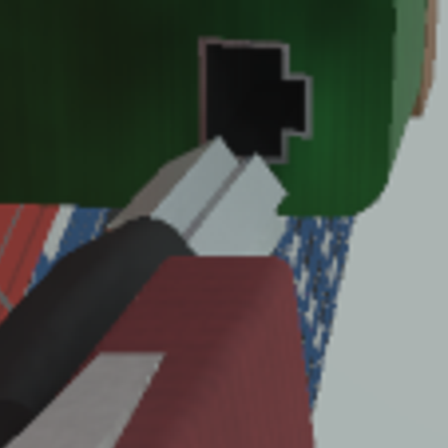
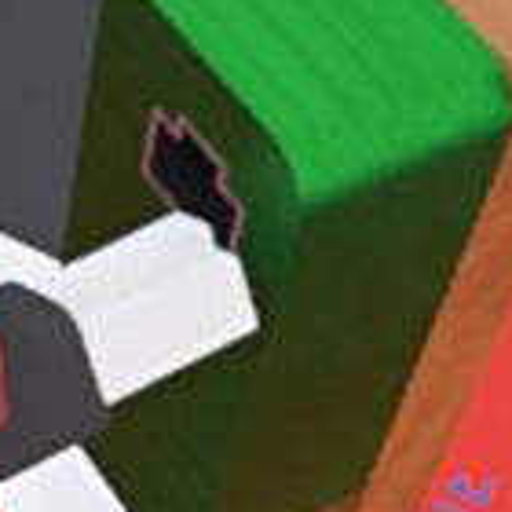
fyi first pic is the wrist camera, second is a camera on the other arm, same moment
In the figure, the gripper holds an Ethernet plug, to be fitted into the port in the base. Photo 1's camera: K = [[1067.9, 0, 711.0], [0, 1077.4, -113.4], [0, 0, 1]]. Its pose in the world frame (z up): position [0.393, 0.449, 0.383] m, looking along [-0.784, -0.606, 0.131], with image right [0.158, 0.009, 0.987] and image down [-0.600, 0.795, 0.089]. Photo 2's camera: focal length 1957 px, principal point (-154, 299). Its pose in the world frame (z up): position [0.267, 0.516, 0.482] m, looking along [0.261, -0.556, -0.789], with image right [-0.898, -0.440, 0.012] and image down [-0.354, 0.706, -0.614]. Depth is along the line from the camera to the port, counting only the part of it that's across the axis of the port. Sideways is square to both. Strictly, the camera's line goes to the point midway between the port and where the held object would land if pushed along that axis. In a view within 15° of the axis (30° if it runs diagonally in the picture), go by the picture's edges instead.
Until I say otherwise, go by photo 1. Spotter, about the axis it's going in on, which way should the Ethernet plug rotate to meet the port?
Clockwise
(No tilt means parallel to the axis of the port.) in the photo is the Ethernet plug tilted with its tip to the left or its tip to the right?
right
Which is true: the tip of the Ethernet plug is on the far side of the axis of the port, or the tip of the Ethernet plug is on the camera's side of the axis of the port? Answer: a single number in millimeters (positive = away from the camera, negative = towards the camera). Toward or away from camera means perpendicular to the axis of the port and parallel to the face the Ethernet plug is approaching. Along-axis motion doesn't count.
7.8
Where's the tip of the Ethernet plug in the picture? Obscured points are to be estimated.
(227, 195)
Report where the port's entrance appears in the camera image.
(244, 102)
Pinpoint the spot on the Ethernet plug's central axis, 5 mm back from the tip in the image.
(204, 225)
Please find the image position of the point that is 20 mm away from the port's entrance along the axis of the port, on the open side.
(168, 219)
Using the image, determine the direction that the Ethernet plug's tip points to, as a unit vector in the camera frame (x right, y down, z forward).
[0.00, -0.28, 0.96]
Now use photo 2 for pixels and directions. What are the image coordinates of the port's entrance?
(191, 190)
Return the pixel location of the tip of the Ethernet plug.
(212, 275)
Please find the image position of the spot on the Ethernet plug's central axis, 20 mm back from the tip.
(9, 377)
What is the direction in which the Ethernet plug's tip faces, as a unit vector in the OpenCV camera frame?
[0.88, -0.42, 0.22]
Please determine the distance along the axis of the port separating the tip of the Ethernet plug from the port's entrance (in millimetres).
3.5 mm
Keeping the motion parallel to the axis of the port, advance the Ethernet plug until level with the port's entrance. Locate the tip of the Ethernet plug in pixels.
(246, 260)
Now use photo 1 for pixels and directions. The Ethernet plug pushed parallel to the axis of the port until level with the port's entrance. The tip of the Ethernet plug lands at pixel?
(238, 176)
